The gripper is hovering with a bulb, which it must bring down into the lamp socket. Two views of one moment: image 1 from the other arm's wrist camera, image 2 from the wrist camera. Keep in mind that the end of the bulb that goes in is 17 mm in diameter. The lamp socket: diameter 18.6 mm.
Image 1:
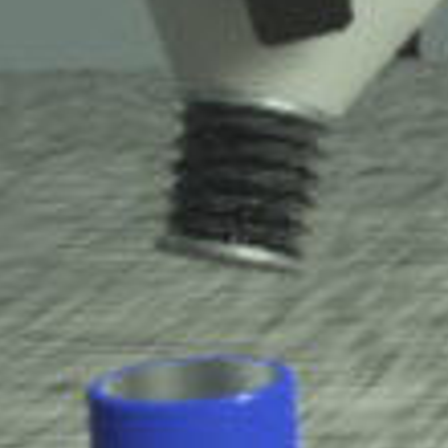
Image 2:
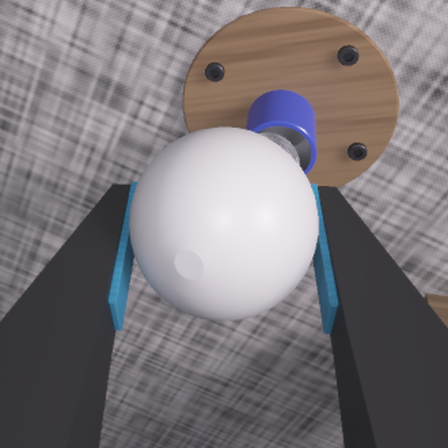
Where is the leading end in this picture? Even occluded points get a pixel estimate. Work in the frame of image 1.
(228, 262)
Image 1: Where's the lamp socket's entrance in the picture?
(189, 379)
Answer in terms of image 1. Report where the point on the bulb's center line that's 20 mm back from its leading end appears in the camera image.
(262, 76)
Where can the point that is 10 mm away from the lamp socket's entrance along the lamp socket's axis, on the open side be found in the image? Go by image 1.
(183, 284)
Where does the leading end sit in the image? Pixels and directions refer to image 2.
(269, 161)
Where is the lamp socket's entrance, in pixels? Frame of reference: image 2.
(279, 153)
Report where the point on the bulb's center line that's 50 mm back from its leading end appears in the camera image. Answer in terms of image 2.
(203, 245)
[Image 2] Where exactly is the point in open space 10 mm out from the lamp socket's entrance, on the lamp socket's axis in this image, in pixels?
(277, 174)
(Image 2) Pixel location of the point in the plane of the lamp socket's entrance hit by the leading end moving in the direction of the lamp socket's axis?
(271, 138)
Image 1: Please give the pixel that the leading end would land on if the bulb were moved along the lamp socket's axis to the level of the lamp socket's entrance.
(235, 369)
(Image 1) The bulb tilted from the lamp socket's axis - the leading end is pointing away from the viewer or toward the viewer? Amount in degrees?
toward, 13 degrees
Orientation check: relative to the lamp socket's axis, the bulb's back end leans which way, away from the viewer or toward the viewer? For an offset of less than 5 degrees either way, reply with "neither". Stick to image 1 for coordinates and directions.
away
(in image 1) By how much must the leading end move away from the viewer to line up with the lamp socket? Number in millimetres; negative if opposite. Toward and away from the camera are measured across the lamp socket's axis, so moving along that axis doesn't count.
-2.8
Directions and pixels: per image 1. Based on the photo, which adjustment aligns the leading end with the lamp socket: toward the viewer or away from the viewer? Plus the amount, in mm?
toward, 2.8 mm
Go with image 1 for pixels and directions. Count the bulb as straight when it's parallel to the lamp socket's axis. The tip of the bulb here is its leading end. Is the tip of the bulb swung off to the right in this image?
No.
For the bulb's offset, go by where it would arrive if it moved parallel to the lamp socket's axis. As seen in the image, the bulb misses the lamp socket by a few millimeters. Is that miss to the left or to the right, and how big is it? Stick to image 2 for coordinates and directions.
To the left, 2.5 mm
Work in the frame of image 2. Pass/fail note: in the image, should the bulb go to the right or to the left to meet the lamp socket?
To the right
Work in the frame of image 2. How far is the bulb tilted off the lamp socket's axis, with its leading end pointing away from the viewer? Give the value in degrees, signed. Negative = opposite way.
+15
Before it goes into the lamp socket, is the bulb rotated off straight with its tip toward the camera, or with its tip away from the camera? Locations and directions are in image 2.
It's rotated with its tip away from the camera.
